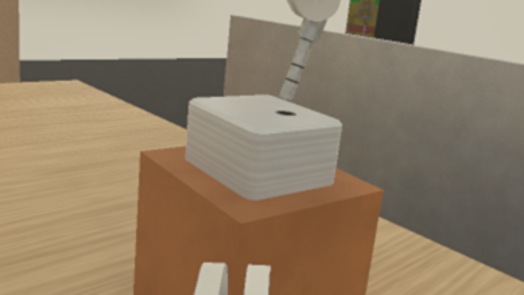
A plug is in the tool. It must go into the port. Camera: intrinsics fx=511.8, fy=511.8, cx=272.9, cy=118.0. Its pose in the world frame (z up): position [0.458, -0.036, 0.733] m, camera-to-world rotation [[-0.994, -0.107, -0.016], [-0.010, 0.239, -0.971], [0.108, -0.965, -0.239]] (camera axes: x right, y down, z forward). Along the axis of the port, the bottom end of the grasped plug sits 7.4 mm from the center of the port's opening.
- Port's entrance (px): [285, 113]
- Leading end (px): [284, 99]
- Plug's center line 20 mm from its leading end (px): [300, 59]
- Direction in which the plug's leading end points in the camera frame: [-0.35, 0.93, 0.10]
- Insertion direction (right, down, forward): [-0.11, 0.97, 0.24]
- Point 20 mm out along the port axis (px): [290, 72]
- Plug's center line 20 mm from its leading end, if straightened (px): [289, 57]
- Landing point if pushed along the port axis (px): [283, 114]
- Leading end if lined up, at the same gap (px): [287, 98]
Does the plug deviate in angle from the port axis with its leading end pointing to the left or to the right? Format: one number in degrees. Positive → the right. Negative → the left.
-14
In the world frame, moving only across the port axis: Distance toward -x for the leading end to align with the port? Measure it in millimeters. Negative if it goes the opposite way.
1.4
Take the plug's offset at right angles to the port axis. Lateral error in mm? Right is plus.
-1.3 mm
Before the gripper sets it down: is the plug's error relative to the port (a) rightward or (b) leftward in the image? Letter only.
b
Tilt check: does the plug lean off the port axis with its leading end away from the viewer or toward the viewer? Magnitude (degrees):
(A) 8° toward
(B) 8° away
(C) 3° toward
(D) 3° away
A
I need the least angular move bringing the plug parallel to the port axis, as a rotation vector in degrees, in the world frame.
[-8, 15, 0]
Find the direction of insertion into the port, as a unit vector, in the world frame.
[0.00, 0.00, -1.00]
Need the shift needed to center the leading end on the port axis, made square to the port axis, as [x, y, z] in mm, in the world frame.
[-1.4, -3.2, 0.0]
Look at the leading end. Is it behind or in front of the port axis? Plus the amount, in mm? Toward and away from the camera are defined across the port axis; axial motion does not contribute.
Unclear from this view: somewhere between 14.0 mm in front and 1.0 mm in front. A closer look or another angle would help.
